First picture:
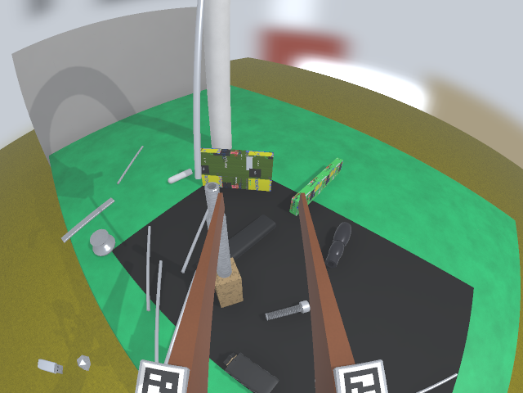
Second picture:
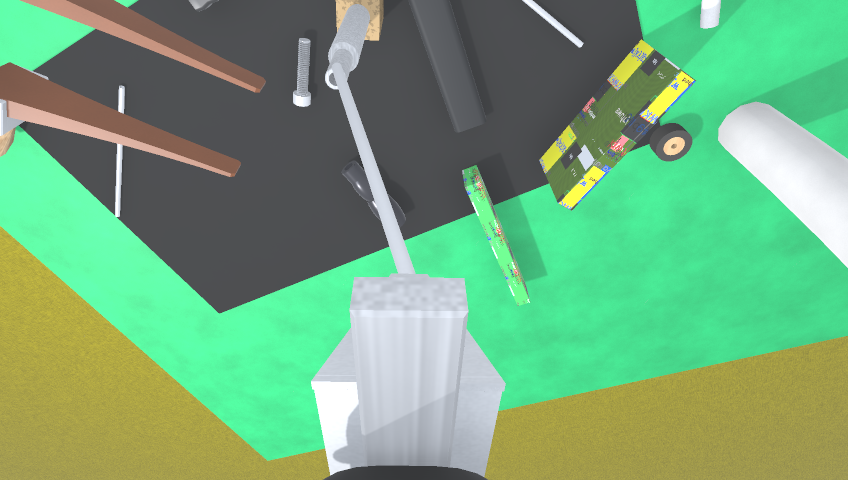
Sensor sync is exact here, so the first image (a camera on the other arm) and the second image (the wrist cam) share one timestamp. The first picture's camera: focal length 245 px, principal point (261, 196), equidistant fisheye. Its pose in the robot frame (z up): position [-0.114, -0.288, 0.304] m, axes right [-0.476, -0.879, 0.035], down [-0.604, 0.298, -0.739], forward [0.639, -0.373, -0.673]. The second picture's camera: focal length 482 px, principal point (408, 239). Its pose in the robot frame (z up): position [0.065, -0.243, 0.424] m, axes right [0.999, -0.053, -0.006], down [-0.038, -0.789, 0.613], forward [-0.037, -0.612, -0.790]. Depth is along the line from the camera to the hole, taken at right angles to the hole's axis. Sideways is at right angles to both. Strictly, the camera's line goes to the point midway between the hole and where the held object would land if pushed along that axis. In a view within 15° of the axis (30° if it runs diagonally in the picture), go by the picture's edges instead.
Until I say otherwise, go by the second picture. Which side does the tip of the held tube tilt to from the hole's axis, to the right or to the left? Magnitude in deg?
17° left

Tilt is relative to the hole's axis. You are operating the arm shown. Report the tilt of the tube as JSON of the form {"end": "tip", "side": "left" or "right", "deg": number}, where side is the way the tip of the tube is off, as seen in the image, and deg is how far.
{"end": "tip", "side": "left", "deg": 17}

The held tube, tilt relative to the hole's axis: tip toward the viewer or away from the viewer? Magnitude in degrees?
1° toward

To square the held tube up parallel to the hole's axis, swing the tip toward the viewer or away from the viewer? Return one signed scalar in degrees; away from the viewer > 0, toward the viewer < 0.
1

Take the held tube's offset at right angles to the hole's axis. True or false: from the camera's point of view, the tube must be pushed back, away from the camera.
True

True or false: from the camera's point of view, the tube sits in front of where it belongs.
True
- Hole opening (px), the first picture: (211, 186)
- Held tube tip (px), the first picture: (198, 178)
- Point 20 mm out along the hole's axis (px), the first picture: (209, 164)
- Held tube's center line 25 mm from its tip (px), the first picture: (197, 144)
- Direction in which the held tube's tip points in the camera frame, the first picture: [-0.05, 0.91, 0.42]
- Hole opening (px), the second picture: (335, 79)
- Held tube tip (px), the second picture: (336, 67)
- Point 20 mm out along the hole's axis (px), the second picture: (330, 94)
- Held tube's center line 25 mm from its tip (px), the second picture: (345, 93)
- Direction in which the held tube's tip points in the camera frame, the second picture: [-0.26, -0.70, 0.67]
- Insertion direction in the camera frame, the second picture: [0.01, -0.61, 0.79]
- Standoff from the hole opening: 0.87 cm
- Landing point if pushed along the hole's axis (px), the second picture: (338, 61)
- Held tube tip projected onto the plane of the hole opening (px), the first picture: (199, 187)
